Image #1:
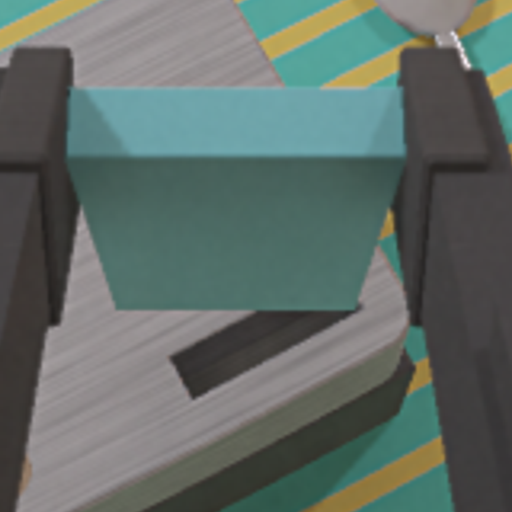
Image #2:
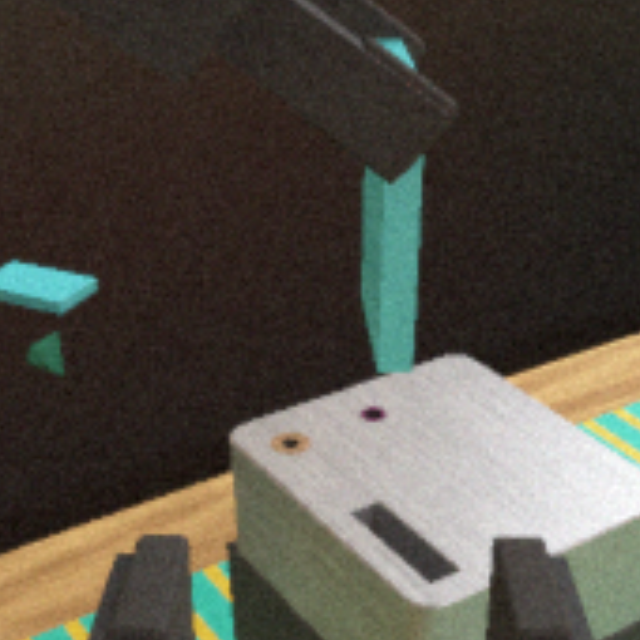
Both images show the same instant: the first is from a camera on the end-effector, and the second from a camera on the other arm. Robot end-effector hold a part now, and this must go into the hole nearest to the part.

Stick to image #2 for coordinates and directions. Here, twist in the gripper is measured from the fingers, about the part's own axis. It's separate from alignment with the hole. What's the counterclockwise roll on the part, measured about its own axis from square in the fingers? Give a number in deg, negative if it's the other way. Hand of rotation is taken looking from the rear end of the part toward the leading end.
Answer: 0
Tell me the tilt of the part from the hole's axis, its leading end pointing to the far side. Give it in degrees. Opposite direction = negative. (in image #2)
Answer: 3
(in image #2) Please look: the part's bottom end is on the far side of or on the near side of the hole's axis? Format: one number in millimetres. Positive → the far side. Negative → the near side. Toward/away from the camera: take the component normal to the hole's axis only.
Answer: 1.5
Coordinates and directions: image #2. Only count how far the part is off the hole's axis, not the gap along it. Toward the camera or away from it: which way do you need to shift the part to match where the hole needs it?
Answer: Toward
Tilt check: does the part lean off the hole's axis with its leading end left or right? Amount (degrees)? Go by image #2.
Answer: Left, 1 deg
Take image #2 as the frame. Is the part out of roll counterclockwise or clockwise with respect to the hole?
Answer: Clockwise
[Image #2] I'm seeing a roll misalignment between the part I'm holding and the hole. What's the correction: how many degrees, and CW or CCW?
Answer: 28° CCW
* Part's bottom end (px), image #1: (235, 285)
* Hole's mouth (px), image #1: (266, 333)
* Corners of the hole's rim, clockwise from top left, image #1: (168, 356), (339, 266), (364, 308), (192, 400)
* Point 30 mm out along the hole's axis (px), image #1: (258, 286)
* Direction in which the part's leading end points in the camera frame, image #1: [0.00, 0.39, 0.92]
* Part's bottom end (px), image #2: (385, 334)
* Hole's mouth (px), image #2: (403, 539)
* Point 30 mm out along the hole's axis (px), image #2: (406, 417)
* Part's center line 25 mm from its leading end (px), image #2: (389, 214)
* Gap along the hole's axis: 47.5 mm
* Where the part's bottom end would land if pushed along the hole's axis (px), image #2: (383, 535)
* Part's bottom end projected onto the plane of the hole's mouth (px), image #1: (252, 359)
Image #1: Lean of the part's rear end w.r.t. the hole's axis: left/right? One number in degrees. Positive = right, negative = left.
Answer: 3
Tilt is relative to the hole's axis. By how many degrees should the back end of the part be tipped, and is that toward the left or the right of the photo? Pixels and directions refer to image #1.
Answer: 3°, toward the left.
